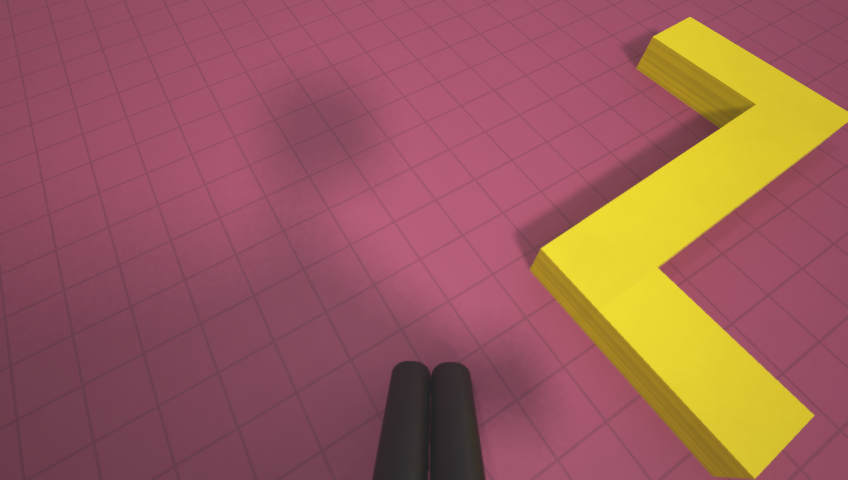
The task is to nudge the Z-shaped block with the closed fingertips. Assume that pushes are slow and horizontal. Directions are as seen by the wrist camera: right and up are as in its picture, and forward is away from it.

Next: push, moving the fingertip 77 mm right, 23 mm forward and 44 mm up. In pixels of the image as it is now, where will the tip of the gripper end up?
(636, 235)

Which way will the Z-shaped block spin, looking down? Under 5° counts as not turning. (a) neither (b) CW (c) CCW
a

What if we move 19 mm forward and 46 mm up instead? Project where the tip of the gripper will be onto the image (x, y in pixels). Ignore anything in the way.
(430, 228)
